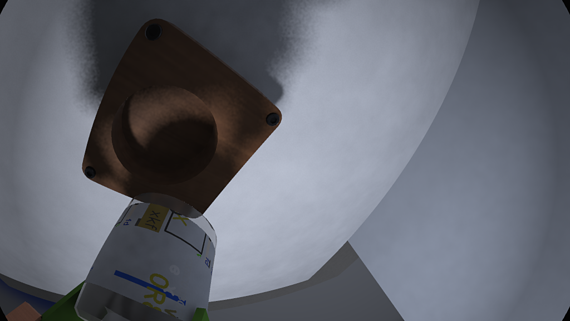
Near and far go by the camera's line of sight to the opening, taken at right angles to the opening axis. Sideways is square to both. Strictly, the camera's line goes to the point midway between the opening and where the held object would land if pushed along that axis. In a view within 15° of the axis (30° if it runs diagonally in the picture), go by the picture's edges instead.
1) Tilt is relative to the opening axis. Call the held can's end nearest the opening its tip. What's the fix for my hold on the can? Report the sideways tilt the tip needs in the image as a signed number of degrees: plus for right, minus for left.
-20.2°
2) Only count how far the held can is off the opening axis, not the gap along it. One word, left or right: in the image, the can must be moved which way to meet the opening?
left
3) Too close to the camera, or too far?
Too far.
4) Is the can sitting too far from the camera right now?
Yes
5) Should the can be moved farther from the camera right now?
No
